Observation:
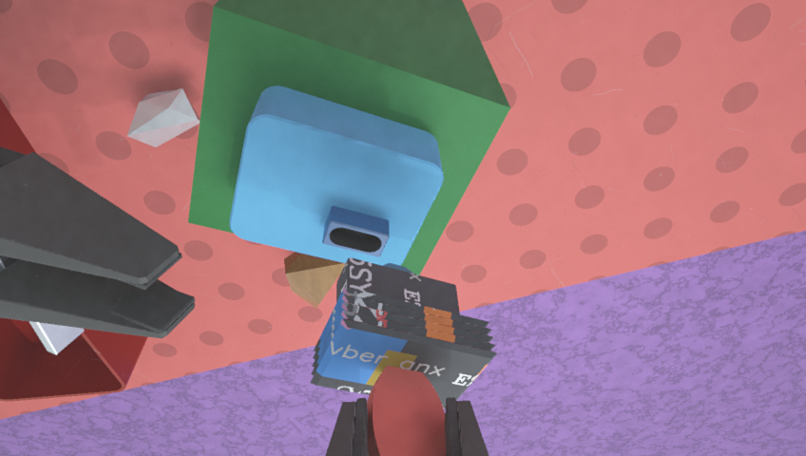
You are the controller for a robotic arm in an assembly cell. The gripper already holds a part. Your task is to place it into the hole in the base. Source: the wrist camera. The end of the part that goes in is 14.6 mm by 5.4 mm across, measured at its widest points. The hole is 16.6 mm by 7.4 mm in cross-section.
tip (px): (396, 267)
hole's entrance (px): (355, 240)
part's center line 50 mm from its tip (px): (406, 435)
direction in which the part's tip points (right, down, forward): [-0.05, -0.64, 0.77]
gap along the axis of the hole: 0.014 m
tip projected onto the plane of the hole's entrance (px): (395, 236)
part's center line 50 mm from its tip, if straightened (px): (402, 435)

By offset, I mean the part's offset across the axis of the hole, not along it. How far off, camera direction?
2 mm too close to the camera.

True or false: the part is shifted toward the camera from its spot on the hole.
True

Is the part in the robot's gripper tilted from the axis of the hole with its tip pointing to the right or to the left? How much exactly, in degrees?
left, 1°

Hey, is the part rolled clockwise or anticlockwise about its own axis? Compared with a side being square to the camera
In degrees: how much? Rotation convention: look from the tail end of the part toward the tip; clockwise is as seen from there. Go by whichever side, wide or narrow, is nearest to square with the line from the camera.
clockwise, 25°

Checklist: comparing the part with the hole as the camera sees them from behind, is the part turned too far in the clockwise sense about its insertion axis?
Yes

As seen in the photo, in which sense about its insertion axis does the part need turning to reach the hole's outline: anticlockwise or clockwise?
anticlockwise
